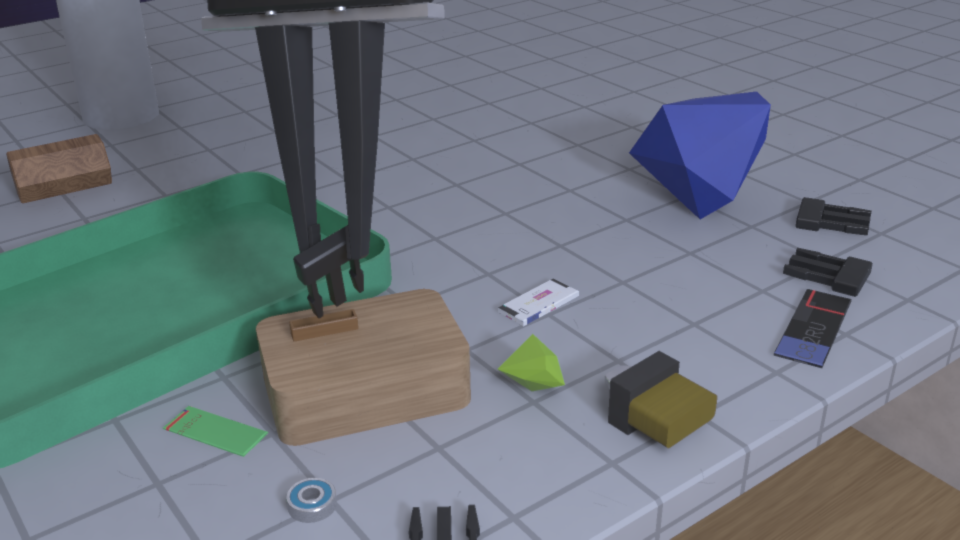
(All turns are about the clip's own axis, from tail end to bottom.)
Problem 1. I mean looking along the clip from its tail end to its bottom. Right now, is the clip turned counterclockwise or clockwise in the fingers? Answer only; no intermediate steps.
clockwise
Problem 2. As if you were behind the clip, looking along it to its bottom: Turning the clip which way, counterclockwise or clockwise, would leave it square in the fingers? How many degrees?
36 deg counterclockwise
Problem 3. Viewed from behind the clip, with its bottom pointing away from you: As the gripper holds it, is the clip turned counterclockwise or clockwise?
clockwise
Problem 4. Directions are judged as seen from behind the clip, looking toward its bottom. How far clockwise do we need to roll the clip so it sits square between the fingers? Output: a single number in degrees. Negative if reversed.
-36
